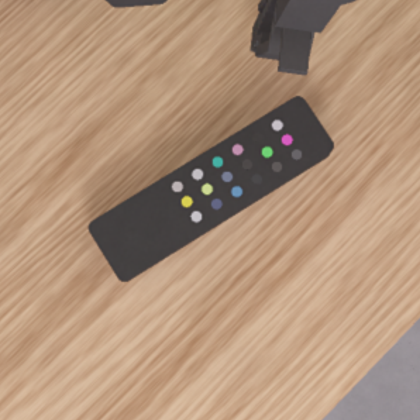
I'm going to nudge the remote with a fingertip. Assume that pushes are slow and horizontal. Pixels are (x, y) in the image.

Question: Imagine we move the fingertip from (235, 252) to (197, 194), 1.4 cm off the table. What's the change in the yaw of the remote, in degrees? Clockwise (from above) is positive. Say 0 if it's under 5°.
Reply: 22
